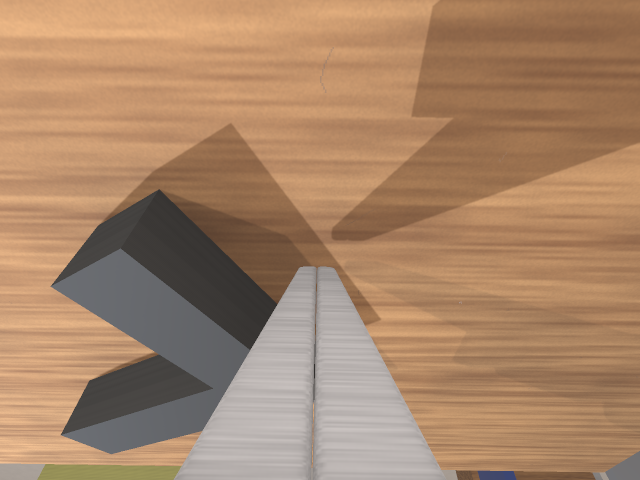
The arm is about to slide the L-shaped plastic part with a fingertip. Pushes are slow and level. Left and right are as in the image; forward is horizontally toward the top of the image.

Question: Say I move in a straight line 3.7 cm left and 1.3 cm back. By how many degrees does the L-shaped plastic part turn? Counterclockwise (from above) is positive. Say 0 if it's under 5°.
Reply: 14
